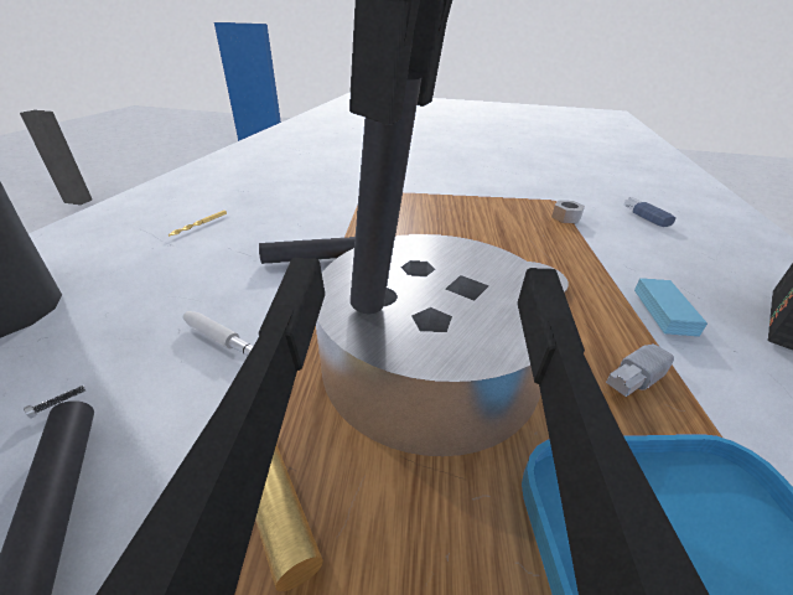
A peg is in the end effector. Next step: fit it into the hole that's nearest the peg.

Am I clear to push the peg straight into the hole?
Not yet. Tilt the peg's tail end 6 degrees left and 7 degrees to the far side, pivoting on its tip. Move the peg 5.7 mm right and 8.5 mm to the far side. Then guide it straight in.
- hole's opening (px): (379,296)
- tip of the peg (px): (367,301)
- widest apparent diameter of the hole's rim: 37 px
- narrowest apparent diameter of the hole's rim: 21 px
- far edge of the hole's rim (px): (378,286)
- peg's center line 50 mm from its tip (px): (379,206)
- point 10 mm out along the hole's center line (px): (379,279)
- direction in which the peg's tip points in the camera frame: [-0.15, 0.73, 0.67]
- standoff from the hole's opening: 3.1 mm
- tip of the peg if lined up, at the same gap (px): (379,291)
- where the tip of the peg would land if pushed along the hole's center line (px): (367,307)
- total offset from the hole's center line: 10.3 mm
